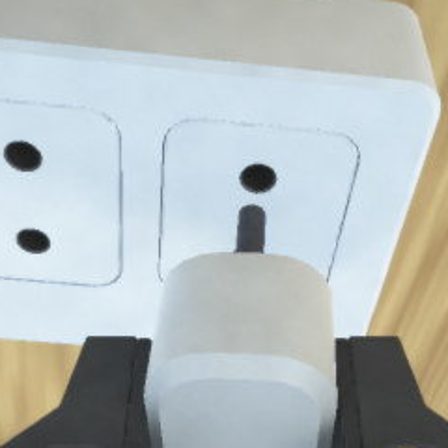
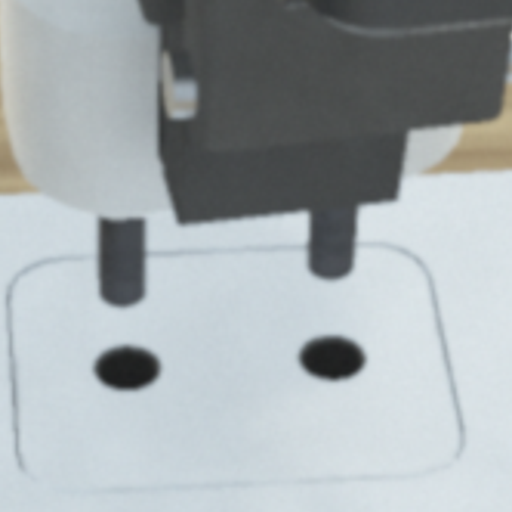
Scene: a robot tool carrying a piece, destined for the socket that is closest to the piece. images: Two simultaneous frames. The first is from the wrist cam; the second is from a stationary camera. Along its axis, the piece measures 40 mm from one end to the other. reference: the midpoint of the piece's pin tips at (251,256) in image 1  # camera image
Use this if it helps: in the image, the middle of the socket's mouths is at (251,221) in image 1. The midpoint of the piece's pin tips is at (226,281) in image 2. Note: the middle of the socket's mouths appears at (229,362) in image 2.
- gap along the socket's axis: 0.97 cm
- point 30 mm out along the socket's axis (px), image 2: (240,94)
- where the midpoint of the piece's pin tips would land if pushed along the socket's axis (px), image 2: (223,363)
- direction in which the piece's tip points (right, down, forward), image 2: [0.03, 0.63, 0.78]
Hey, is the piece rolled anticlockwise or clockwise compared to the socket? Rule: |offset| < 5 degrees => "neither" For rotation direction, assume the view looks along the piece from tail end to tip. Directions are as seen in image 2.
anticlockwise
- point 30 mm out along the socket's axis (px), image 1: (250,351)
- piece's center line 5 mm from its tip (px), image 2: (227,239)
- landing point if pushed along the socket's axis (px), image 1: (252,219)
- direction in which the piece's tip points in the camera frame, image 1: [0.05, -0.73, 0.68]
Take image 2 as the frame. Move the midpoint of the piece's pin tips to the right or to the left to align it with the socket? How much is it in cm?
0.06 cm right
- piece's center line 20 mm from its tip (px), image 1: (246,346)
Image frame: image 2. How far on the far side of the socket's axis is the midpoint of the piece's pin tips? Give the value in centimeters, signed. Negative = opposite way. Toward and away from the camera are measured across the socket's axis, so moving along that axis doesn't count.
0.00
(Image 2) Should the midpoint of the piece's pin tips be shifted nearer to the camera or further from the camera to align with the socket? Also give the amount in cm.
0.00 cm
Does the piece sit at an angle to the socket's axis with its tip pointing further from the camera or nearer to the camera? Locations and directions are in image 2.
further
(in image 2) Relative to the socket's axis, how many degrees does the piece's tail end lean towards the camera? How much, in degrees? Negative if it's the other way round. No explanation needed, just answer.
2
